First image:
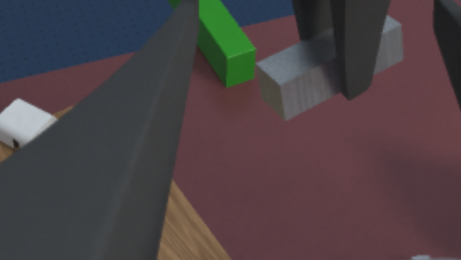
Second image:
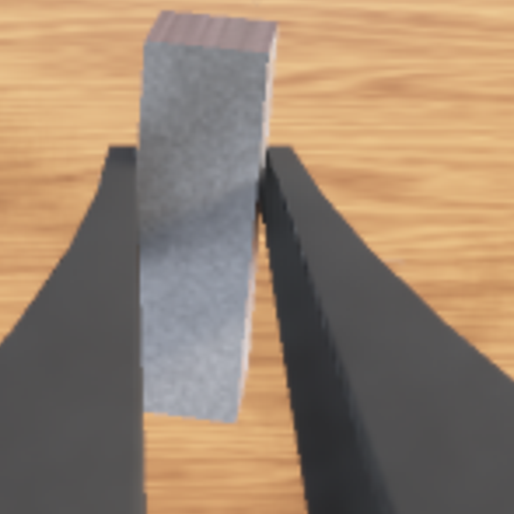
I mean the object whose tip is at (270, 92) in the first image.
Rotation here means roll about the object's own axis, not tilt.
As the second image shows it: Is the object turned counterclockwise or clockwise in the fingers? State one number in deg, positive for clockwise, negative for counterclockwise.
9

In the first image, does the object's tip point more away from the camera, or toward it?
Toward
